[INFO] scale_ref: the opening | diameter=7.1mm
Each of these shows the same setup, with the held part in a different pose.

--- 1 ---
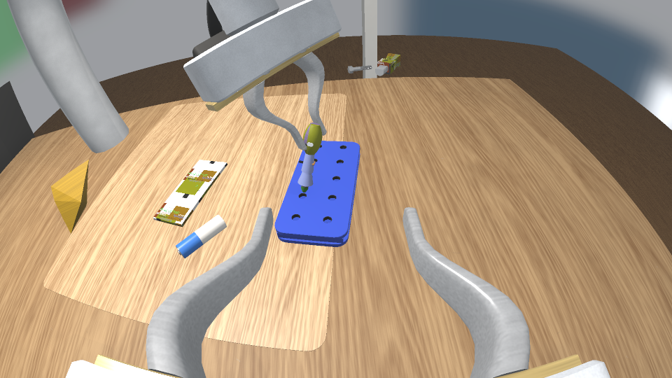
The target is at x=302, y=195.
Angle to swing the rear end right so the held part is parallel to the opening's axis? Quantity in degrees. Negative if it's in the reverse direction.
-16
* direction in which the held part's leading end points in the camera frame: [-0.19, 0.87, 0.46]

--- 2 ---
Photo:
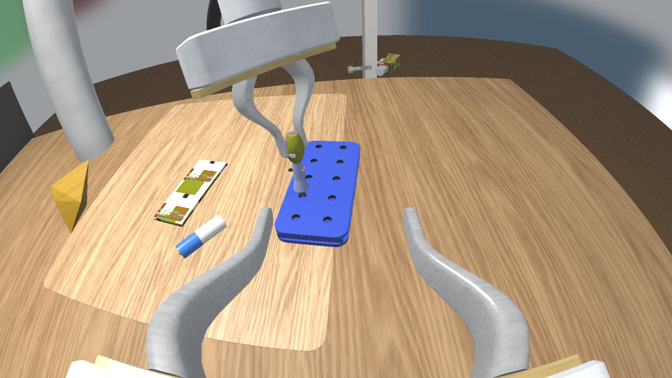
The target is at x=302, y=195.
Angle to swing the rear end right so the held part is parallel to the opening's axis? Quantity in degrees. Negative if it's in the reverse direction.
0
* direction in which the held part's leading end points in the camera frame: [0.05, 0.75, 0.66]

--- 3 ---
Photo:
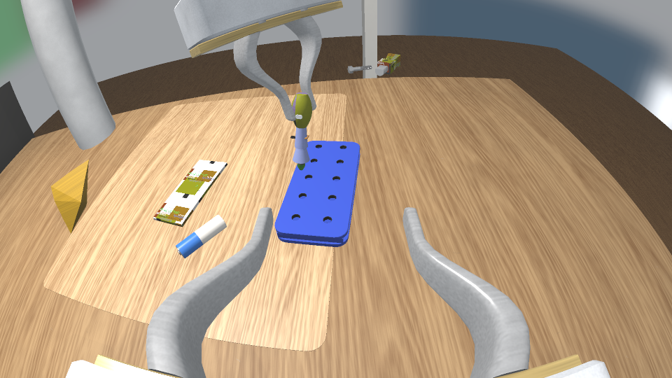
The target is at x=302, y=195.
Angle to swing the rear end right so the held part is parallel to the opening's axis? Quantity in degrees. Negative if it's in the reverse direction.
-8
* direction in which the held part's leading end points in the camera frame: [-0.06, 0.83, 0.55]

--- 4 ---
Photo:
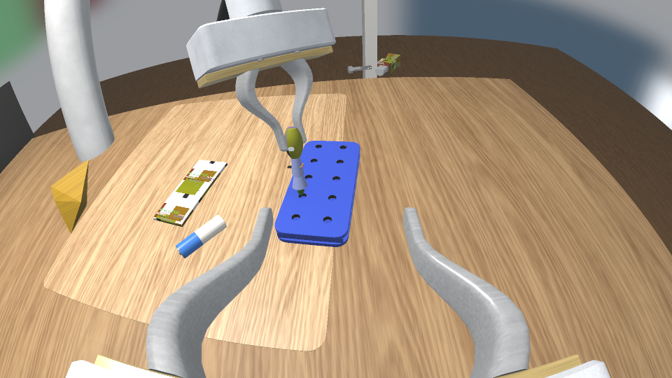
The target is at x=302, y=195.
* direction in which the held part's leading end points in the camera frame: [0.07, 0.85, 0.53]

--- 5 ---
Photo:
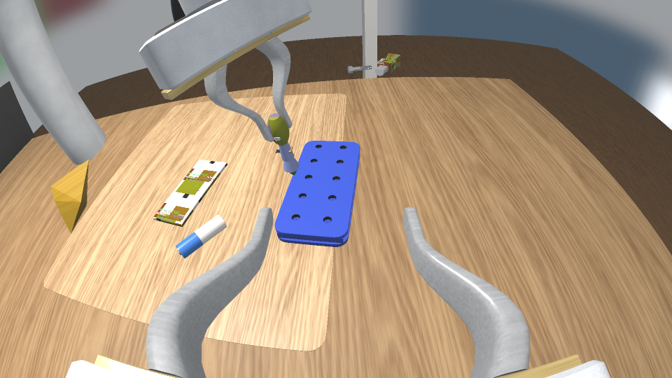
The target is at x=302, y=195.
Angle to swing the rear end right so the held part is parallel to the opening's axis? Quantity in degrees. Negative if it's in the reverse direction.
7
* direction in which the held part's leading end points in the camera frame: [0.13, 0.63, 0.77]

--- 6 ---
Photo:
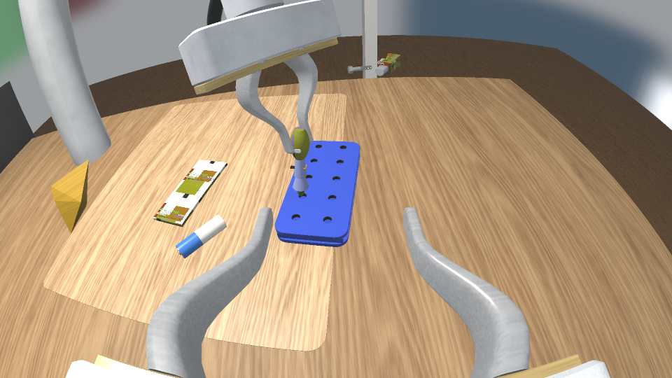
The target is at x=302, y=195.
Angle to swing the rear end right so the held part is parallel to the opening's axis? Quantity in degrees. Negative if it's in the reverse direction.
-7
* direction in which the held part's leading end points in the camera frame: [-0.05, 0.81, 0.59]

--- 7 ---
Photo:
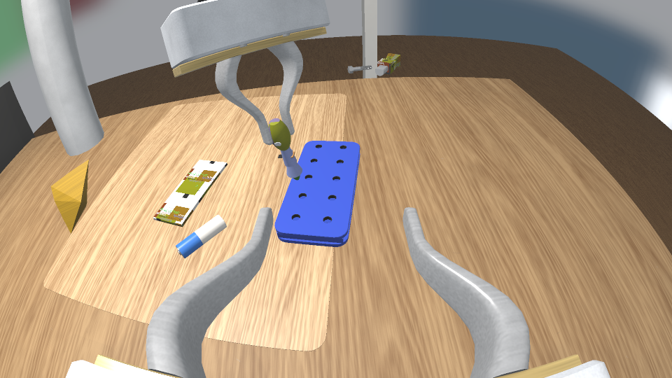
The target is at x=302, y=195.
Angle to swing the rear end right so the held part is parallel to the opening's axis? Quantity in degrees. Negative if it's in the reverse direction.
9
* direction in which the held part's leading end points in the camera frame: [0.17, 0.63, 0.75]

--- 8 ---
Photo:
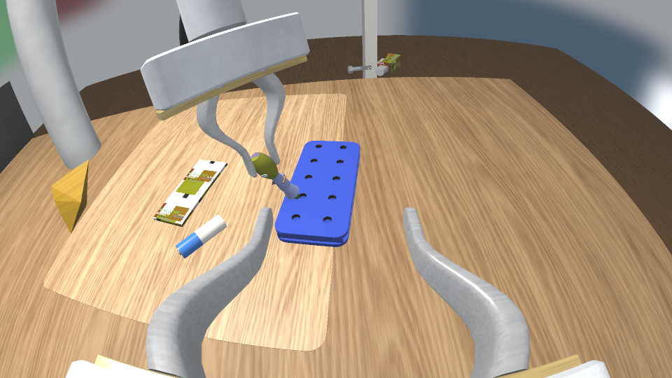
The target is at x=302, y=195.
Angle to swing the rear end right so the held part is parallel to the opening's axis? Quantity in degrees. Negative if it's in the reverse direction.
24
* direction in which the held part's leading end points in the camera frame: [0.41, 0.51, 0.76]
